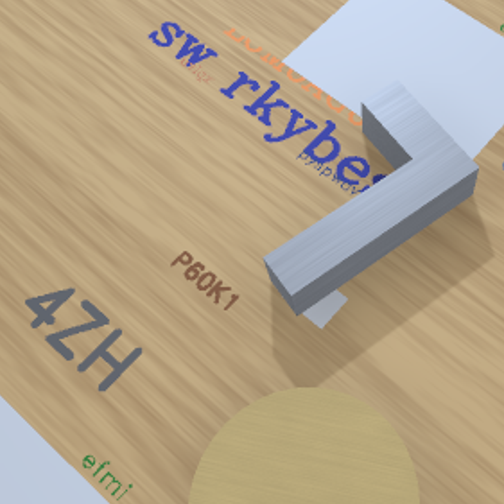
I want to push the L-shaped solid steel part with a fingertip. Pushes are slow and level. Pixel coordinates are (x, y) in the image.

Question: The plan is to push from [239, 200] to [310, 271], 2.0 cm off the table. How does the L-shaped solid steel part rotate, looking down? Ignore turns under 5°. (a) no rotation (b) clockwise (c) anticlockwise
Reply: c
